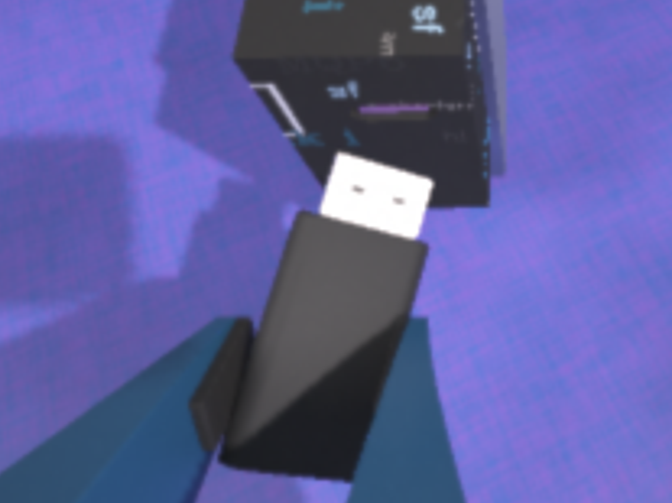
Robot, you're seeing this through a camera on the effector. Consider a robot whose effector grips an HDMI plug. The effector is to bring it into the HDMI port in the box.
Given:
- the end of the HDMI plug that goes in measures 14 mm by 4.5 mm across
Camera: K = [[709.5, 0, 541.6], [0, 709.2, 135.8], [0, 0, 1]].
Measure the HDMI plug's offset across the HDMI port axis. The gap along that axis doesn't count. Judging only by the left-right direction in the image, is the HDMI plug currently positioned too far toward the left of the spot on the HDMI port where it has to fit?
Yes
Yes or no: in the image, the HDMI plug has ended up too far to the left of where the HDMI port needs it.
Yes
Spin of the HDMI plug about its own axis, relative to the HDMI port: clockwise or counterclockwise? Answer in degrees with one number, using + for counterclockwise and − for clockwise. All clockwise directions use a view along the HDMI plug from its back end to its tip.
-29
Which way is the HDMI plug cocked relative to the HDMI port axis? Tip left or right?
right
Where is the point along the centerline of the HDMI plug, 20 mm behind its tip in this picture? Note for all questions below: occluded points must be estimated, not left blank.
[343, 300]
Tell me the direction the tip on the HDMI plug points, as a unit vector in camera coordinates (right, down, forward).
[0.25, -0.95, 0.19]
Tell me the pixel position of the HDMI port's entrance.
[393, 113]
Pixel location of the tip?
[383, 167]
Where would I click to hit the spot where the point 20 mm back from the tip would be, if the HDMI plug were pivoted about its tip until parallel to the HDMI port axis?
[371, 300]
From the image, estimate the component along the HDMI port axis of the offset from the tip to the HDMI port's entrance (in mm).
11.9
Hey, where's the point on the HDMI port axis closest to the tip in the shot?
[387, 180]
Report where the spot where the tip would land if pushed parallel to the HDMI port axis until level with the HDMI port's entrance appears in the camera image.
[389, 99]
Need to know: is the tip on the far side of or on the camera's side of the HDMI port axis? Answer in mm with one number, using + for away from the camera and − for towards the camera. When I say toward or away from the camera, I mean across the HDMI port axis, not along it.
-4.5
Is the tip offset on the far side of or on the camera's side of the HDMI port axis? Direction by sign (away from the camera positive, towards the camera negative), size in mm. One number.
-4.5
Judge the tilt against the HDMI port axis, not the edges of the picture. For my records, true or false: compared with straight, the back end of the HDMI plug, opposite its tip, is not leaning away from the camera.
False
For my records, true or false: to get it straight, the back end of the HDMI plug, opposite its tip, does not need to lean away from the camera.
True
